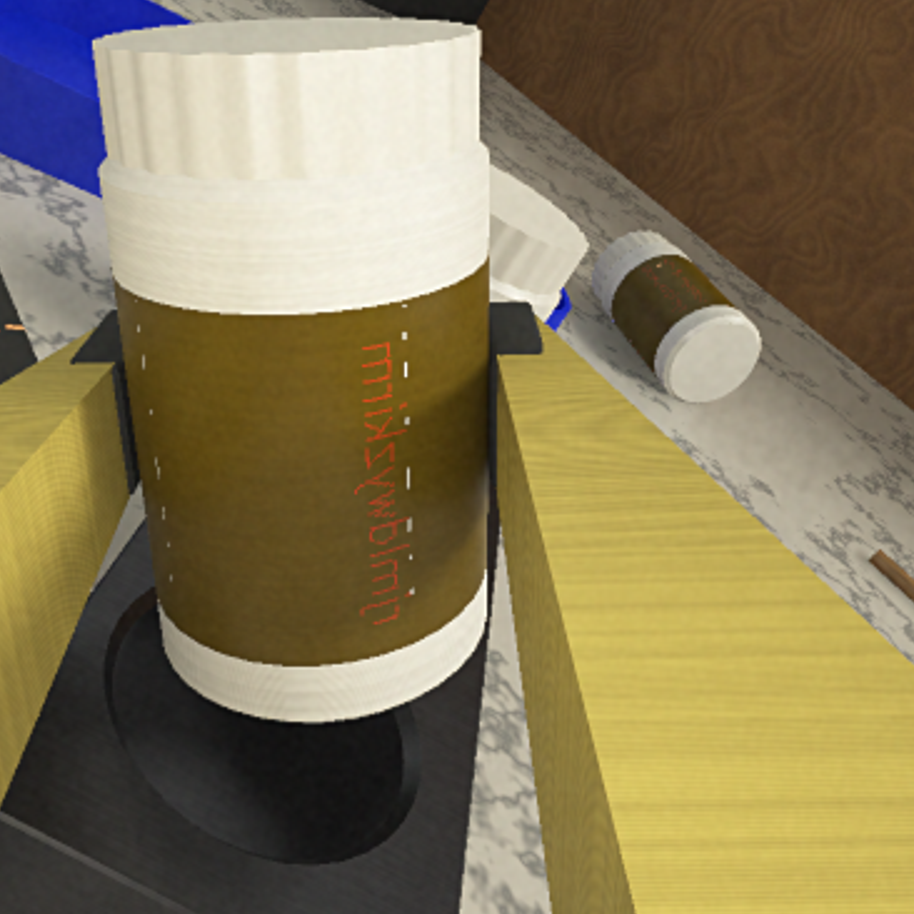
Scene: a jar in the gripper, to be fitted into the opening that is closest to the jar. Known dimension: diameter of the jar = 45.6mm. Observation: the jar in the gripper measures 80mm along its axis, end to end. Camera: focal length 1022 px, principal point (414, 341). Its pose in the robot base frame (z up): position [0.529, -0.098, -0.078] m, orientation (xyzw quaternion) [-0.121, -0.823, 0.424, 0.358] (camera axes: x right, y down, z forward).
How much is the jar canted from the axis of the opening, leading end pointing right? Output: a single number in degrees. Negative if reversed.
30
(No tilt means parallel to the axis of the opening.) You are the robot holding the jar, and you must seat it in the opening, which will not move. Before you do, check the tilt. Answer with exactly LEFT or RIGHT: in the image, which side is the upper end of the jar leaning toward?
LEFT
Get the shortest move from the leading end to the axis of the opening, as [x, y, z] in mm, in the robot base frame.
[1.3, 0.9, 0.0]
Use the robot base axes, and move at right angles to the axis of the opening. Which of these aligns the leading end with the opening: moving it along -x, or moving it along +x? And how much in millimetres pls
1.3 mm +x
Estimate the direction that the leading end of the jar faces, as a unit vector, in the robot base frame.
[-0.37, 0.35, -0.86]
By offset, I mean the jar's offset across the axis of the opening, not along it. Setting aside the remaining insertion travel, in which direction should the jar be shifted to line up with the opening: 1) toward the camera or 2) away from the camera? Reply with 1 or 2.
1
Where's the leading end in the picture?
(326, 618)
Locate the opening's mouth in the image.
(271, 700)
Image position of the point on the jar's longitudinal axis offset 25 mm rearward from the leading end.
(316, 463)
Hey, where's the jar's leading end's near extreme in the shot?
(268, 718)
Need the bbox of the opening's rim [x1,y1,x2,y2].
[118, 580, 409, 849]
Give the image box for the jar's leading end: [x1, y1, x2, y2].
[179, 538, 471, 722]
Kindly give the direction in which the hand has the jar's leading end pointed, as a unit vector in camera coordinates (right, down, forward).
[0.02, 0.93, 0.37]
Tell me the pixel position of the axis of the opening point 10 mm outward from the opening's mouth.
(301, 655)
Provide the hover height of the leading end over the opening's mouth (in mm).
16.7
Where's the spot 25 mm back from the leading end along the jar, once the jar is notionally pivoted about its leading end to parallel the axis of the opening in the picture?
(411, 490)
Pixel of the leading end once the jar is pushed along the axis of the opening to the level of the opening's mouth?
(276, 694)
